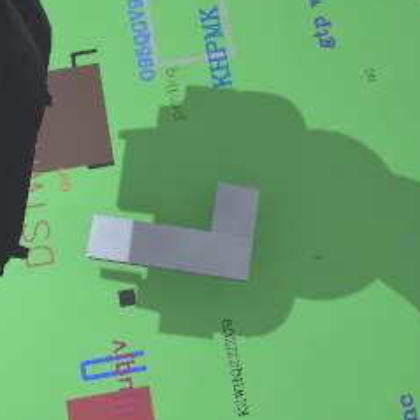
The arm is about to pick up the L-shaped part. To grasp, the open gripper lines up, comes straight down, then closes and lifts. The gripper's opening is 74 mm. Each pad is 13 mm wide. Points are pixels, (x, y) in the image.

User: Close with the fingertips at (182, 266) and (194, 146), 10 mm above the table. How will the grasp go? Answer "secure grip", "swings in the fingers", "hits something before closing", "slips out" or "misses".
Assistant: hits something before closing
